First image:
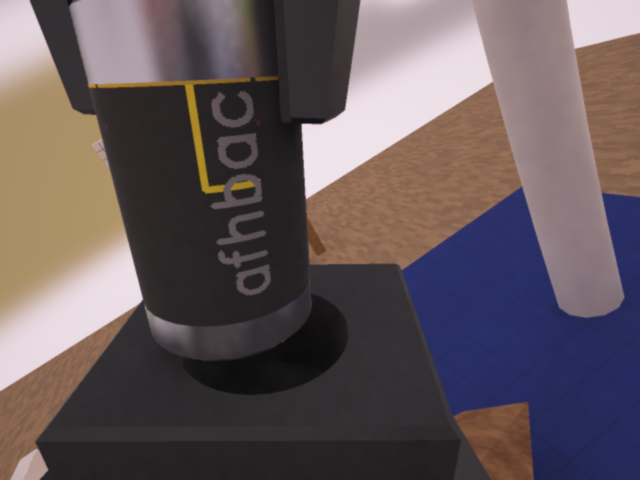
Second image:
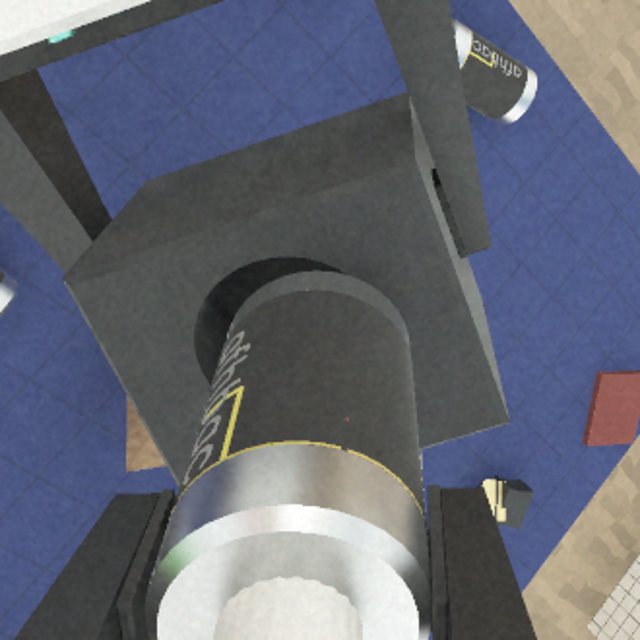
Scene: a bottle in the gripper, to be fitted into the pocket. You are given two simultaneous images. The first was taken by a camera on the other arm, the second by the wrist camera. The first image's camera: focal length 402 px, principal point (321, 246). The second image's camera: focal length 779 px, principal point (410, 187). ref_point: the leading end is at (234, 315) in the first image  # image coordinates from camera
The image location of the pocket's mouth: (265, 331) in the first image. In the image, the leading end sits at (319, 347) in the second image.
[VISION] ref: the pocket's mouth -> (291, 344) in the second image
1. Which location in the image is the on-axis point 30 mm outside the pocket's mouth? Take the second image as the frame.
(270, 437)

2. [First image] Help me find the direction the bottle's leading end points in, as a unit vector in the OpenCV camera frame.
[0.04, 0.91, 0.41]

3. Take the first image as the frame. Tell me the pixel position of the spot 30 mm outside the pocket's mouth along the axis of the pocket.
(253, 214)

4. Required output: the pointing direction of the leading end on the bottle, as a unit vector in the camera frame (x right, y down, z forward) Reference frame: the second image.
[-0.05, -0.36, 0.93]

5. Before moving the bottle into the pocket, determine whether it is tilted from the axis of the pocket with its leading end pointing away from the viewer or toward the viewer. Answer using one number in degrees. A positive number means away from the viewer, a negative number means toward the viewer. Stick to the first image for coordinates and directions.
-2

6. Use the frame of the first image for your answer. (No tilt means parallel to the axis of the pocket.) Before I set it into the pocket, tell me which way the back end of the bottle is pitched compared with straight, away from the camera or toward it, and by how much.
Away from the camera by 2°

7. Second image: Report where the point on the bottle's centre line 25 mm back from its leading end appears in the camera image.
(311, 427)

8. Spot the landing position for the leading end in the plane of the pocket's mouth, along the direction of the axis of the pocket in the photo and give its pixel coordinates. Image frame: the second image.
(321, 334)

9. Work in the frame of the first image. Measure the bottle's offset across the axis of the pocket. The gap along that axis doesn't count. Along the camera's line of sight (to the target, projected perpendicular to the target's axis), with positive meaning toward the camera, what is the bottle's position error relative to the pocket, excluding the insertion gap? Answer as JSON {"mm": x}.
{"mm": -1.6}

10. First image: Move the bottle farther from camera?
No

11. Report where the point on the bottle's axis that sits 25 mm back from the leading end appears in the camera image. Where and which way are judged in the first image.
(219, 214)

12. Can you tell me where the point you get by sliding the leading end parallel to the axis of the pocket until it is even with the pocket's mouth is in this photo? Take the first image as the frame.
(237, 331)

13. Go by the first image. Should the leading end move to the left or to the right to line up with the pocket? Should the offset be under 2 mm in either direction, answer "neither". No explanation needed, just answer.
Right

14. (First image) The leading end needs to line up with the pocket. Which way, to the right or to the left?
Right

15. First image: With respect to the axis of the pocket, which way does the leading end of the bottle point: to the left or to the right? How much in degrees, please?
1 degree right

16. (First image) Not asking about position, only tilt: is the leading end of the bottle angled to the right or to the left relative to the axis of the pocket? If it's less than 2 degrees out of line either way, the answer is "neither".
neither

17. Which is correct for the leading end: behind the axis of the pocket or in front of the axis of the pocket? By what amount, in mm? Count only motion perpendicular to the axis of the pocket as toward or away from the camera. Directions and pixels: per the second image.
3.5 mm in front

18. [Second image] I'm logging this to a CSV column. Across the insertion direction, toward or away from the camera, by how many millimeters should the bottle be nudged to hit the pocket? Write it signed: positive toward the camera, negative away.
-3.5
